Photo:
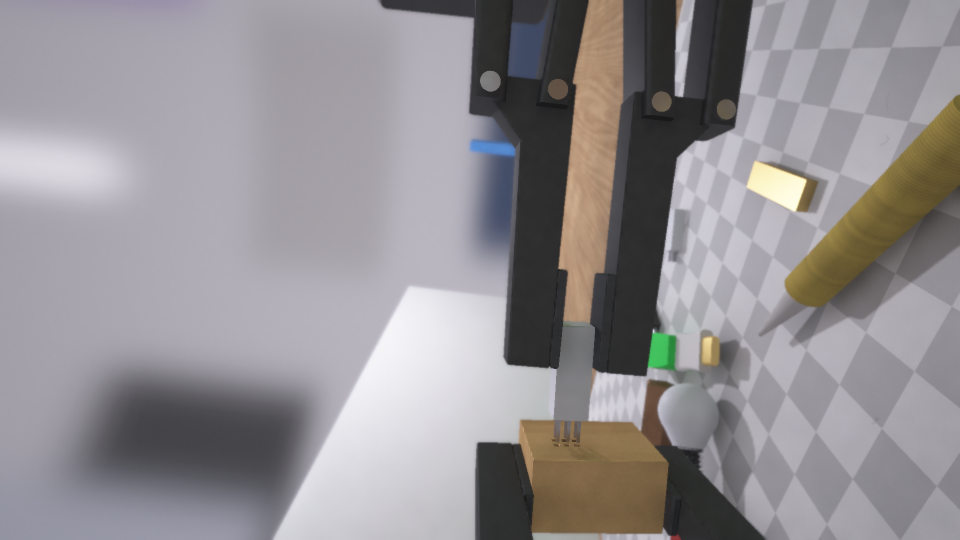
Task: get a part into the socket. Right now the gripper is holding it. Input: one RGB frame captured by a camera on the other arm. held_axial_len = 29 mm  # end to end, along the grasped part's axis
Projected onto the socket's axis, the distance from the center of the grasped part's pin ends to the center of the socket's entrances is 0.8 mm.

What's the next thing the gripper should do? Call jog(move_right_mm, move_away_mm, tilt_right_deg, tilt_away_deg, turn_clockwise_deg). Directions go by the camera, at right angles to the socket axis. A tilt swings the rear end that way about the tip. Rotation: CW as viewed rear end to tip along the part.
jog(-0.1, 0.0, 0, 0, 0)

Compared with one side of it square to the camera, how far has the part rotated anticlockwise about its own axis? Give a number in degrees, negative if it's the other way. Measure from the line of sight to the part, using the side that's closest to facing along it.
+14.9

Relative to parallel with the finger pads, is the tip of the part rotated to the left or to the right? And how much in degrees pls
3.1 degrees right
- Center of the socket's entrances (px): (565, 442)
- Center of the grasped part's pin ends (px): (566, 439)
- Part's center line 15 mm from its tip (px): (570, 381)
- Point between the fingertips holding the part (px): (572, 366)
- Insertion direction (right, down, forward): [-0.05, 0.99, 0.10]
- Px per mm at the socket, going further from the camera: 1.8
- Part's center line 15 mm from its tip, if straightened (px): (570, 381)
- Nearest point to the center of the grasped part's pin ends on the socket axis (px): (565, 439)
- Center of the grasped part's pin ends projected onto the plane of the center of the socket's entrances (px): (566, 442)
